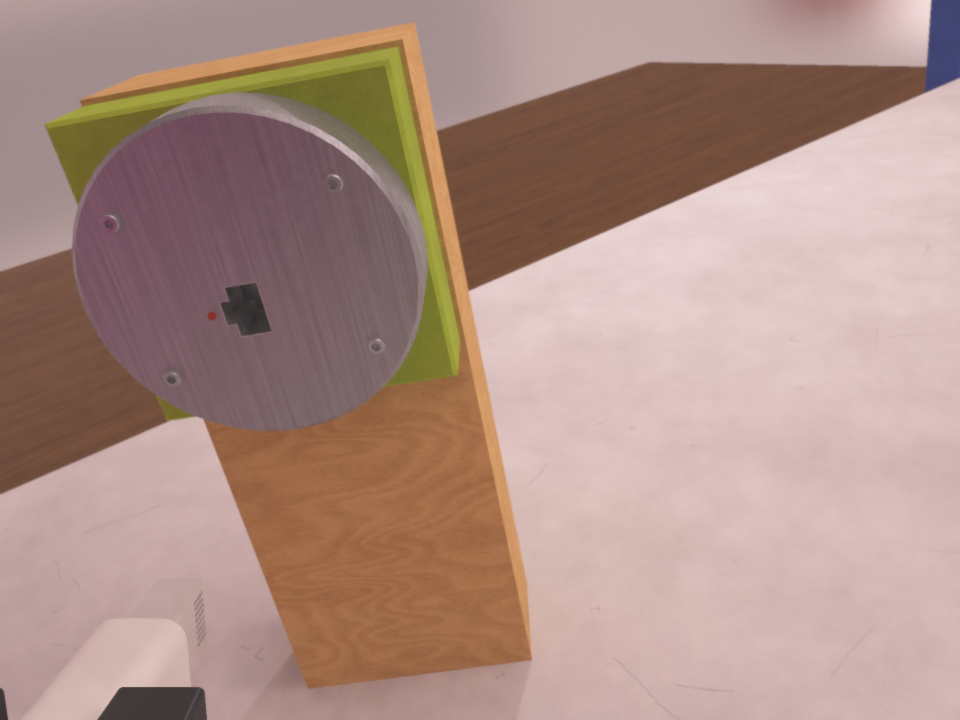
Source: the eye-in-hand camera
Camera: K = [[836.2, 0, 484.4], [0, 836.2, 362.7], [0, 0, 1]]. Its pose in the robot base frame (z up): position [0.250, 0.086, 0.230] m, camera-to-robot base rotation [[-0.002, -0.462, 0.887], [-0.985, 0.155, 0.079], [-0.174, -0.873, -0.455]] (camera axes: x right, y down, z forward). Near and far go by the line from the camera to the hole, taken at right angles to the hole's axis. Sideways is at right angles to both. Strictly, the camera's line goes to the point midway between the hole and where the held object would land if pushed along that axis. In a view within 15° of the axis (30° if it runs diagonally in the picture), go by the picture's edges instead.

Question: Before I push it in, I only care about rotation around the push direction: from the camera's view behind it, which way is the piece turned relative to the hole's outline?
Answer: Clockwise
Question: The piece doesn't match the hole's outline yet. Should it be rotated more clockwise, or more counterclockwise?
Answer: It should be rotated more counterclockwise.
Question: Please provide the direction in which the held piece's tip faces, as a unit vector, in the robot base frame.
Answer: [0.97, 0.04, -0.24]
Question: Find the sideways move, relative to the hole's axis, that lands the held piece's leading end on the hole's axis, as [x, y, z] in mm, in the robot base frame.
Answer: [0.0, 3.6, 18.3]
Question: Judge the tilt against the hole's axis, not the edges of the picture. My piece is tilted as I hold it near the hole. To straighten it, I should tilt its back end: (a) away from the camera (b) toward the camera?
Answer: a
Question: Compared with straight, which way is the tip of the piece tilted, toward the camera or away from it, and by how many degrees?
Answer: Away from the camera, 12°
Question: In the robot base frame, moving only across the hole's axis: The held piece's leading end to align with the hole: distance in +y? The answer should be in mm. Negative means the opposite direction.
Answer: 3.6
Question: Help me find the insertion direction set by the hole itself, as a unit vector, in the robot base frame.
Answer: [1.00, 0.00, 0.00]
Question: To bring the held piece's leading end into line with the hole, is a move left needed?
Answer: yes
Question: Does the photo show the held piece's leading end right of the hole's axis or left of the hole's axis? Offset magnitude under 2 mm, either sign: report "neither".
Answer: right
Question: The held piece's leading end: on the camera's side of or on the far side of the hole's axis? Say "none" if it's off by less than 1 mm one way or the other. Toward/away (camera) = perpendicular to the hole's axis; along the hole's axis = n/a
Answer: far side
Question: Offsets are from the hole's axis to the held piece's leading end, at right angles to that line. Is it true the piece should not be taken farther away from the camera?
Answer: Yes
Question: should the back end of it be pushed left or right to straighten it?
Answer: right
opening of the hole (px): (248, 309)
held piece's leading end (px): (183, 611)
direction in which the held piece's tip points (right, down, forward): [0.00, -0.23, 0.97]
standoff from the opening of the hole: 76.8 mm
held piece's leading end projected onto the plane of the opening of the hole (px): (286, 376)
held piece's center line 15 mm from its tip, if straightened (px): (149, 688)
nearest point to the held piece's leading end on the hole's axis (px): (118, 522)
